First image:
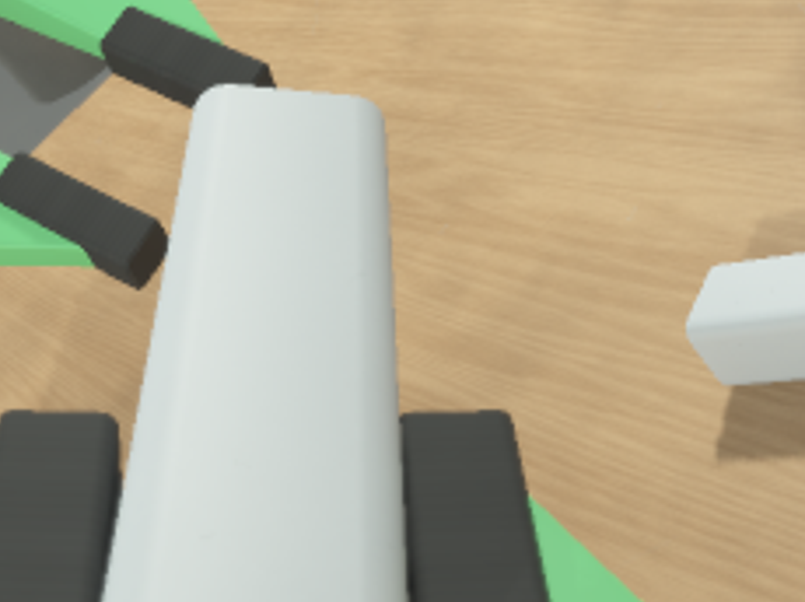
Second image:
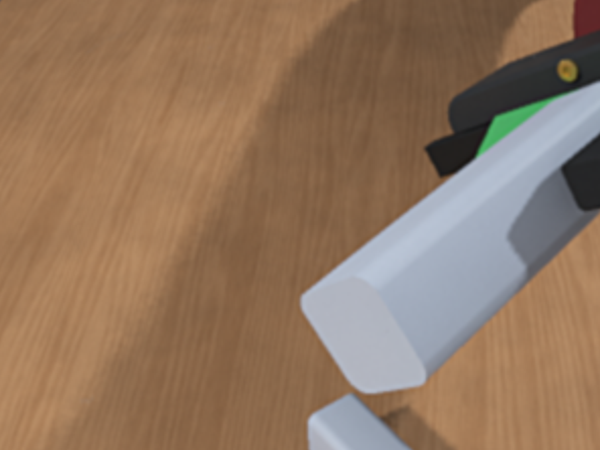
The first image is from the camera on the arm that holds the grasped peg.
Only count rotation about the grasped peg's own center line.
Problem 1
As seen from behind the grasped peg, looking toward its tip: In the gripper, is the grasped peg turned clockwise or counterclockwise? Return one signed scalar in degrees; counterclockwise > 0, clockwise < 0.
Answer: -5

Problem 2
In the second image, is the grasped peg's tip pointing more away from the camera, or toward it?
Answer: toward
